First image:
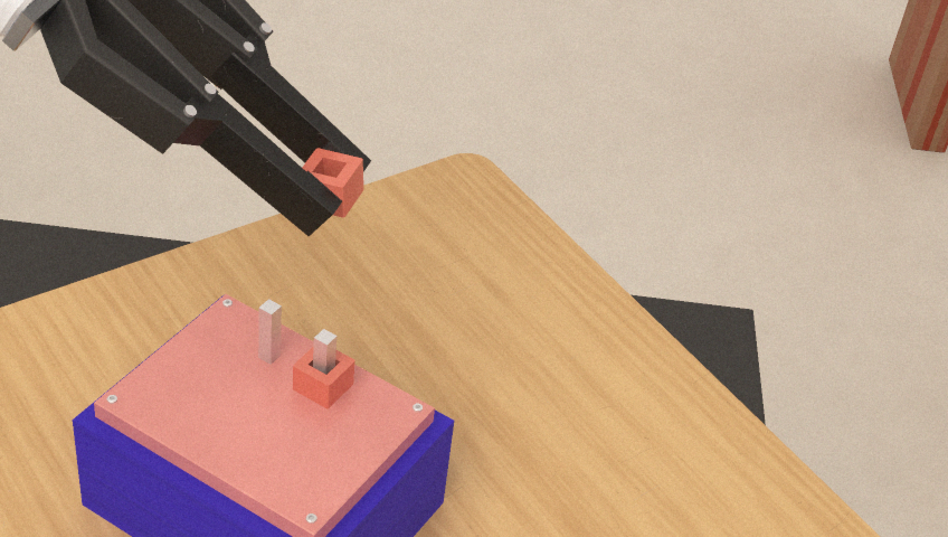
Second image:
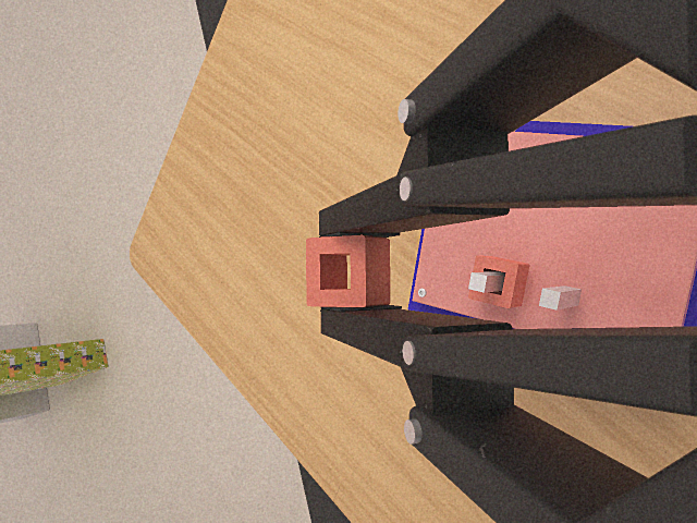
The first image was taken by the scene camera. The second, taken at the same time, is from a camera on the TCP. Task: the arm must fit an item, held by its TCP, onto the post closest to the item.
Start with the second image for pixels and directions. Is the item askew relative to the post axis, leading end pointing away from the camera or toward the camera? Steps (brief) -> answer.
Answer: If it were straight, the item would be seen about 35° from end-on
It's seen about 30° from end-on
Its tail end leans 35 - 30 = 5° toward the camera, so its leading end points away from the camera
So: Away
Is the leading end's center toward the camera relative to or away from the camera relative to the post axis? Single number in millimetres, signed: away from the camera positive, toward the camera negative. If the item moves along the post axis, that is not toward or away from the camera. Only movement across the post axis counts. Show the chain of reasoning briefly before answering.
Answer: The second image: leading end at [361, 271], post at [477, 282]
The first image: leading end at [331, 198], post at [325, 336]
Let g be the gap along the axis, d the offset away from the second image's camera, and s the offset downward in the second image
s ≈ -5.3 mm
In the second image it looks 33.9 mm out along the axis: 0.4 g + 0.92 d + 0.03 s = 33.9
In the first image it looks 53.9 mm out along the axis: 0.71 g - 0.25 d + 0.66 s = 53.9
Solving: g = 81.4 mm, d = 1.6 mm
So: +1.6
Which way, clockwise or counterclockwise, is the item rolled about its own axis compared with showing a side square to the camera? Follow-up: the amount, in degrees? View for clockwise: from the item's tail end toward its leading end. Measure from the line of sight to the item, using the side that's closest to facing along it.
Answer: 1 degree counterclockwise
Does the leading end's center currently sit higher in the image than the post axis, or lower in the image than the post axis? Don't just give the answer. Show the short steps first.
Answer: Leading end at [361, 271], post at [477, 282]
Gap along the axis ≈ 81.3 mm
Pushed straight on, it lands at [472, 269]
Its miss has a component of 12.9 px up in the image
Scale that way ≈ 2.41 px/mm
Offset = 12.9 / 2.41 = 5.4 mm
So: Higher
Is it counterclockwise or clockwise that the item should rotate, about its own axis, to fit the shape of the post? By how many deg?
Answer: 13 degrees clockwise
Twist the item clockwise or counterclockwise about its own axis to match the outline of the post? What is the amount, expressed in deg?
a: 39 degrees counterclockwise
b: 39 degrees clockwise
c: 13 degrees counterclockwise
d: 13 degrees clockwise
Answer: d
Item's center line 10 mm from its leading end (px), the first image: [330, 177]
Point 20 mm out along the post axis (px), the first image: [327, 302]
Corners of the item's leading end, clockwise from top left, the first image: [318, 178], [364, 189], [344, 218], [297, 207]
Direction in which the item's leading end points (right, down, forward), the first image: [-0.01, 0.76, 0.65]
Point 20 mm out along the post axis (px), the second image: [456, 283]
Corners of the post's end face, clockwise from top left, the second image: [471, 272], [487, 275], [484, 292], [468, 288]
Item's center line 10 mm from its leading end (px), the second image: [344, 271]
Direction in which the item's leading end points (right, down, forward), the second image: [0.52, 0.02, 0.85]
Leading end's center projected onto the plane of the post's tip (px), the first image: [324, 346]
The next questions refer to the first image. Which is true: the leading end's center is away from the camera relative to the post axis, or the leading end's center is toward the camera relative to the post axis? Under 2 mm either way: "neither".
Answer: Toward
